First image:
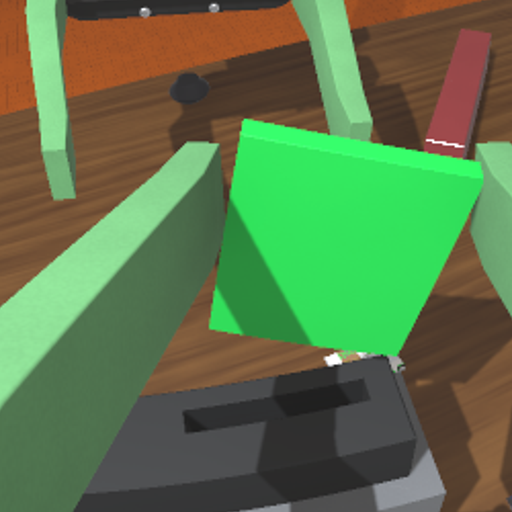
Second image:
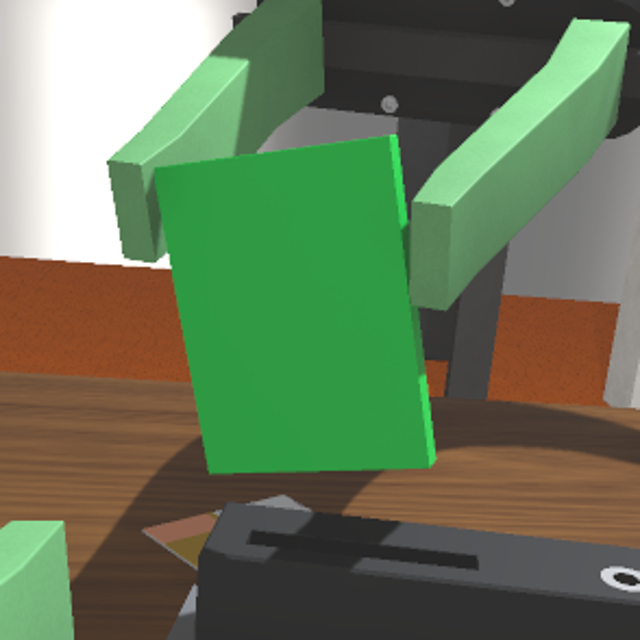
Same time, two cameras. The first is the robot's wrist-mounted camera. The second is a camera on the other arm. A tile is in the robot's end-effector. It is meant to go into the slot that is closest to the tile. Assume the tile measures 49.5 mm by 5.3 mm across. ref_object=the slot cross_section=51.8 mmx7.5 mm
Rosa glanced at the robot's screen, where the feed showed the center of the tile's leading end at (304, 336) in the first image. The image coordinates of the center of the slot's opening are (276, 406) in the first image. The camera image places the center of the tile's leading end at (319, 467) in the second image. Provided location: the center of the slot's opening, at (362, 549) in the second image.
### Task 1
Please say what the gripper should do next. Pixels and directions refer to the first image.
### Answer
Swing the tile's rear end 13.4° left, pivoting on its bottom. Turn it 14.3° counterclockwise, as seen from its rear end. Move the tile 10.0 mm left and 8.4 mm to the near side. Then slide it straight in.
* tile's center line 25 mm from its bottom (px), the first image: (324, 277)
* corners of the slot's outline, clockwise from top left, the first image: (182, 410), (363, 377), (370, 399), (185, 433)
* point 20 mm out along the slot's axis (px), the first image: (269, 370)
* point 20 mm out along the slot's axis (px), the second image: (371, 466)
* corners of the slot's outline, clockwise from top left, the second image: (251, 529), (476, 555), (478, 569), (245, 543)
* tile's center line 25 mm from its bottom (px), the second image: (302, 352)
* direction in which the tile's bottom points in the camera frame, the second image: [0.13, 0.95, 0.27]
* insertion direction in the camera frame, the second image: [-0.10, 0.94, 0.32]
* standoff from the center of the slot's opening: 21.4 mm
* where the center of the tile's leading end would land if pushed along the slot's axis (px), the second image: (311, 558)
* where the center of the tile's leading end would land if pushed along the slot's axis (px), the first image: (308, 377)
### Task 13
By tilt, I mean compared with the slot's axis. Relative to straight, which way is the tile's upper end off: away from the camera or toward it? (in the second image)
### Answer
Its upper end is off away from the camera.
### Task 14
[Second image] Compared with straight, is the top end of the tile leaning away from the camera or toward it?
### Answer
Away
